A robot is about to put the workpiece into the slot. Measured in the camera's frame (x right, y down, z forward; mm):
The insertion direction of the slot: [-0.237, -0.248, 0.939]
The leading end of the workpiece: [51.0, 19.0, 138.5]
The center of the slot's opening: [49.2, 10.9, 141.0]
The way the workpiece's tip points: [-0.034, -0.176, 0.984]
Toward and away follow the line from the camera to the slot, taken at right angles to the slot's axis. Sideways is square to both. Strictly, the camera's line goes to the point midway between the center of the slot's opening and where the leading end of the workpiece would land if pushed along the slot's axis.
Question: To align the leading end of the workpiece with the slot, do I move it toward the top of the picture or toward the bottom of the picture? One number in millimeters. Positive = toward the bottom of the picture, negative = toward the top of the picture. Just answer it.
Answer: -6
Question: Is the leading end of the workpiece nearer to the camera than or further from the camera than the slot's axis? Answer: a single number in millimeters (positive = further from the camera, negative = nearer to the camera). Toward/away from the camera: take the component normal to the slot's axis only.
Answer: 4
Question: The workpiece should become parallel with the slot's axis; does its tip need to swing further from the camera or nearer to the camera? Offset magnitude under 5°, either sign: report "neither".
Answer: nearer
